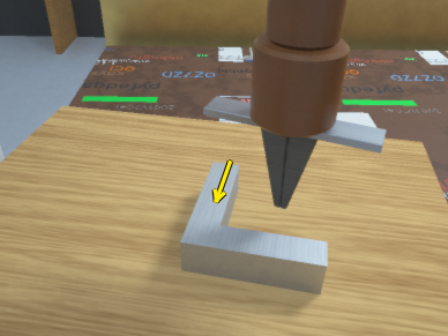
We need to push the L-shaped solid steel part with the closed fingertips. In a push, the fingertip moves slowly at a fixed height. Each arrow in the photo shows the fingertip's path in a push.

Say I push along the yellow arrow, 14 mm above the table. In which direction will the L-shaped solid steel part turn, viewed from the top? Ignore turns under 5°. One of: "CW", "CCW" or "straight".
CCW
